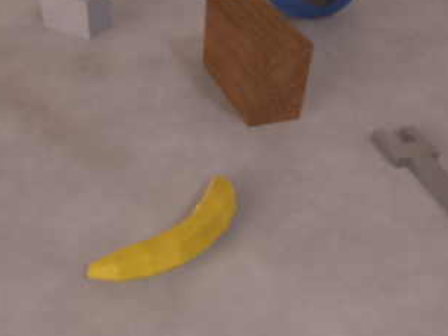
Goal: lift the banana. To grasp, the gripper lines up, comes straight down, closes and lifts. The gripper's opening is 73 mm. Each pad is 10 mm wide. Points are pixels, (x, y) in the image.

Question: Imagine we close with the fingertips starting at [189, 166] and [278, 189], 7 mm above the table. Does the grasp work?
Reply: No
